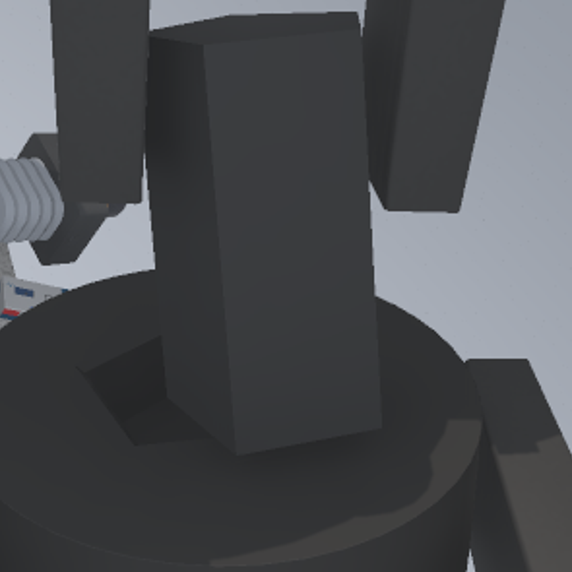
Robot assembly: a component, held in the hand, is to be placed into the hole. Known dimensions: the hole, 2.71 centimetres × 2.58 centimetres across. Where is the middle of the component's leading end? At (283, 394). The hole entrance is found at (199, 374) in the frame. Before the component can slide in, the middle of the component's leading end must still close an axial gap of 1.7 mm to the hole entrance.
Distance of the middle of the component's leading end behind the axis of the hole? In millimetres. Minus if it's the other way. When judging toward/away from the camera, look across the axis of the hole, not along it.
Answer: -6.3
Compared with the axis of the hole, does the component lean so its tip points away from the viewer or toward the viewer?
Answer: toward
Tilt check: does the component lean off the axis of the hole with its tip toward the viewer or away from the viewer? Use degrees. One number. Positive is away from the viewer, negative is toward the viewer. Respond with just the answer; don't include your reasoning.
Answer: -5.5
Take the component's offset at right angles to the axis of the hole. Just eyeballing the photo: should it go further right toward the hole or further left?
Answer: It should go further left.
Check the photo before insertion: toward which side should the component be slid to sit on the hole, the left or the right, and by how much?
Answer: The left, 9.8 mm
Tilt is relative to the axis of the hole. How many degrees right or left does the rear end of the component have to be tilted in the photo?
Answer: 5.5° right.
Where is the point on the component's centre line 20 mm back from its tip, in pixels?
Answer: (271, 226)
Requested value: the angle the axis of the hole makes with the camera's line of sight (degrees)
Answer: 58.2
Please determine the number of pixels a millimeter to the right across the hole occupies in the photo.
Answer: 8.3
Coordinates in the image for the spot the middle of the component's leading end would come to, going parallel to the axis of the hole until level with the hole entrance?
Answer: (282, 407)
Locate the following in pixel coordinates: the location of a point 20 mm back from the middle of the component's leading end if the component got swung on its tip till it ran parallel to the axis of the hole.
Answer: (289, 232)
